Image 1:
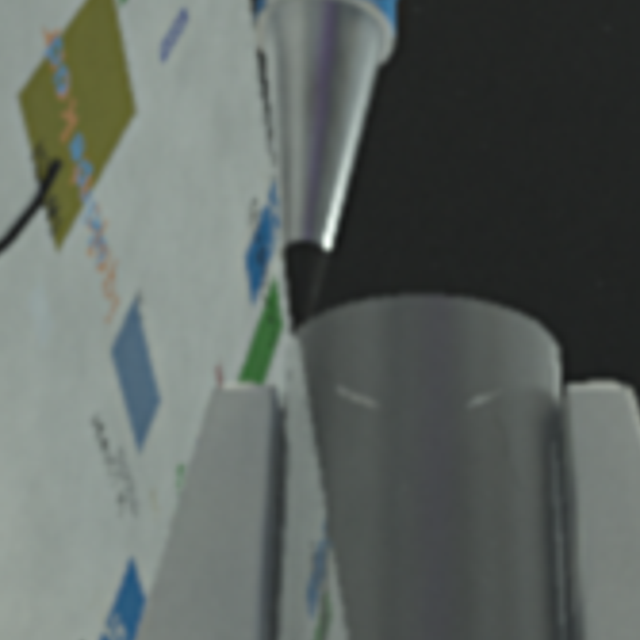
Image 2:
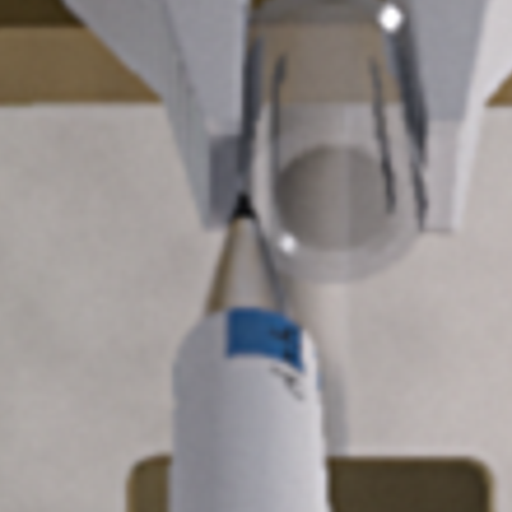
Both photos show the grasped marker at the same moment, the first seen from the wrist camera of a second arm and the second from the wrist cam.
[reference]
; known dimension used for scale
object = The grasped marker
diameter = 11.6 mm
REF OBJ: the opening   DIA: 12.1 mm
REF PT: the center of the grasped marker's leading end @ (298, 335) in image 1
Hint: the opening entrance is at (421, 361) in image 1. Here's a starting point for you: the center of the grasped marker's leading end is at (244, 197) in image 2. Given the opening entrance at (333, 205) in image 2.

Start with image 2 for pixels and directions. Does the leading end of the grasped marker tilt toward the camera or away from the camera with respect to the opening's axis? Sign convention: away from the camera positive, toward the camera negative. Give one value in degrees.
0
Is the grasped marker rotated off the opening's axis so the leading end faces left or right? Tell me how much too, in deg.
left, 1 degree
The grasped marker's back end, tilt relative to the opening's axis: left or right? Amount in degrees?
right, 1 degree
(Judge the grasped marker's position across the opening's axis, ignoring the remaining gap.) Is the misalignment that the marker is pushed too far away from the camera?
No
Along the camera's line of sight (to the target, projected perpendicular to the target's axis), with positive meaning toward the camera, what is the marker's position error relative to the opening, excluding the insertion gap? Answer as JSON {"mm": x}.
{"mm": 3.0}
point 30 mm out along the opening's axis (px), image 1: (421, 26)
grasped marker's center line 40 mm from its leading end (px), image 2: (247, 460)
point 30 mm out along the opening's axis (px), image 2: (343, 383)
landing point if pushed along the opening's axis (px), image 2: (244, 180)
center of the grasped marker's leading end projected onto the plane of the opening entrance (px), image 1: (296, 378)
